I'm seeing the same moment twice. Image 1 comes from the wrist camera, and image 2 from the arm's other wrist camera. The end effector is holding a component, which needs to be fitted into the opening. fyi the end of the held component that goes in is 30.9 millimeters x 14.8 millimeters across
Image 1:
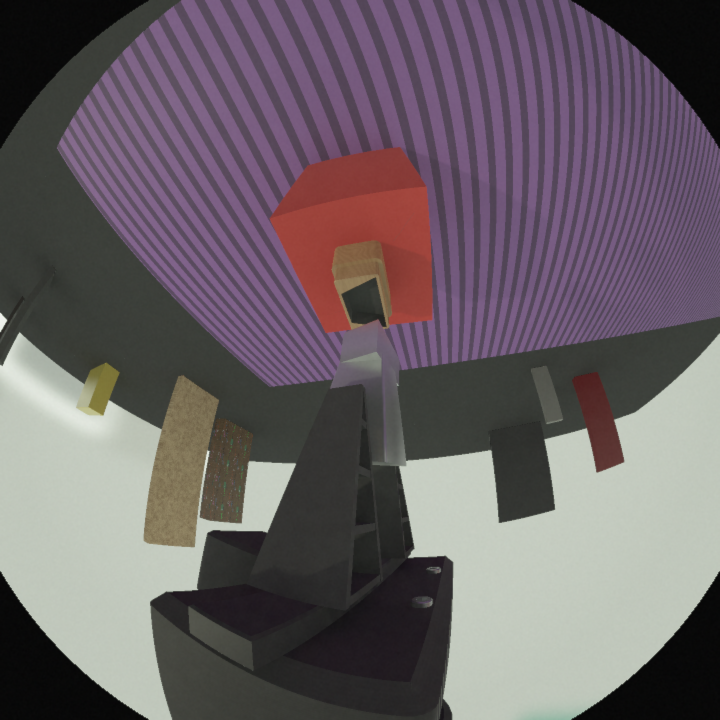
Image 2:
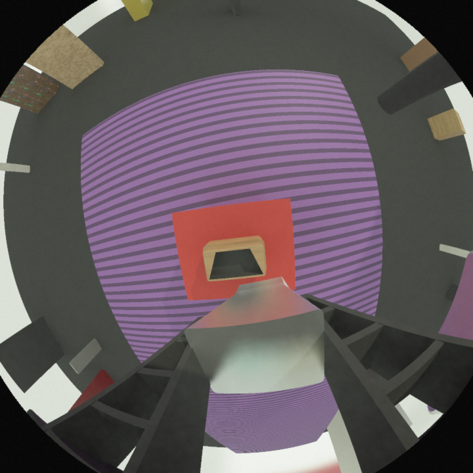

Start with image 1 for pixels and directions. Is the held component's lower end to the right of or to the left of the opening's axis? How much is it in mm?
Right, 3.3 mm
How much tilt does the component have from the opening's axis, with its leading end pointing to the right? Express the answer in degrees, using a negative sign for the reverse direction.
4
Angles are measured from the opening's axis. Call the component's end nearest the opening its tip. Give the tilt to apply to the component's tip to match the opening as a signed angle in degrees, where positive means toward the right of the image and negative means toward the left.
-4°
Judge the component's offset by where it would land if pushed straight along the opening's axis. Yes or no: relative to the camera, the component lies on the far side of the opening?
No
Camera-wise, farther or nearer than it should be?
Nearer
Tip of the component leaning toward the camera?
Yes
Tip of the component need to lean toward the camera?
No
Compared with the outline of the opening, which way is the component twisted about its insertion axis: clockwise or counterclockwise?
It's twisted counterclockwise.
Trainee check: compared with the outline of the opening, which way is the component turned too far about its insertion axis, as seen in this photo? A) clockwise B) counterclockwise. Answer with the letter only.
B
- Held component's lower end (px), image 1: (371, 342)
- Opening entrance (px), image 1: (364, 306)
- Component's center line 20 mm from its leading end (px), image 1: (367, 393)
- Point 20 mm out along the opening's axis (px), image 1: (363, 337)
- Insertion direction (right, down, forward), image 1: [0.02, -0.84, 0.55]
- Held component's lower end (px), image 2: (263, 294)
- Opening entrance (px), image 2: (234, 264)
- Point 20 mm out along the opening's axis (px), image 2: (233, 275)
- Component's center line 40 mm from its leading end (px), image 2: (260, 353)
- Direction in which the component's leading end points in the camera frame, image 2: [0.17, -0.06, 0.98]
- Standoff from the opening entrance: 33.9 mm
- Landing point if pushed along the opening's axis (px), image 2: (257, 270)
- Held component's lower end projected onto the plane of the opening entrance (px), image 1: (370, 284)
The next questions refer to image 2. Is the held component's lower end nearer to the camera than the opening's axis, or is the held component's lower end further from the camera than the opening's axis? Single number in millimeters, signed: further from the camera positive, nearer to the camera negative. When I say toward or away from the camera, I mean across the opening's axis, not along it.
5.7
